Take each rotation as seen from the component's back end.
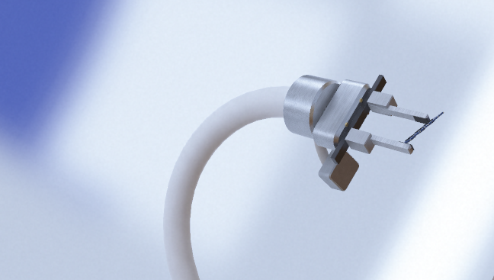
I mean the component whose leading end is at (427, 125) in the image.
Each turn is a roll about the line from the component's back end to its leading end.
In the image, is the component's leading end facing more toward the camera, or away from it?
Toward
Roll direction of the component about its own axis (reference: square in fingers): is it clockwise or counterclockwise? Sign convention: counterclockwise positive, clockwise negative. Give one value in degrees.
20
